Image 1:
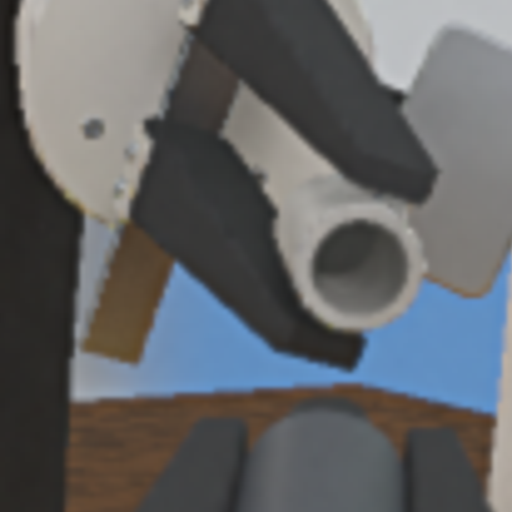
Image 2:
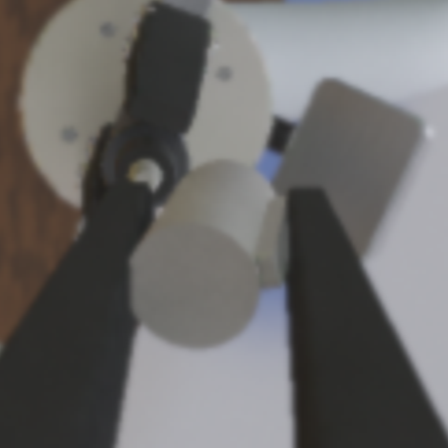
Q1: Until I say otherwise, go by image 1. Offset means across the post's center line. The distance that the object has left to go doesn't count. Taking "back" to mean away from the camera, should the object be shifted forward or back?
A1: back

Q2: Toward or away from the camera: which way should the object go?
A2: Away from the camera

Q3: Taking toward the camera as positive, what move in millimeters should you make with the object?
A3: -12.0 mm

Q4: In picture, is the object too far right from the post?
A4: Yes

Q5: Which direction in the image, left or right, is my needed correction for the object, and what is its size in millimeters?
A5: Left, 2.6 mm

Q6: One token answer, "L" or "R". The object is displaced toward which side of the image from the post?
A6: R

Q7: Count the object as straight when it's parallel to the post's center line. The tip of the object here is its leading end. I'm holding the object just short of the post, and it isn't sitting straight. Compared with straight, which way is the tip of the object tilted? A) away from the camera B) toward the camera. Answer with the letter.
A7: B

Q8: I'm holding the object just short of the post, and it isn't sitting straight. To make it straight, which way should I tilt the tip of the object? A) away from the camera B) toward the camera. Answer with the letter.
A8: A

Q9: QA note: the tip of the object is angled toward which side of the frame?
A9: Right
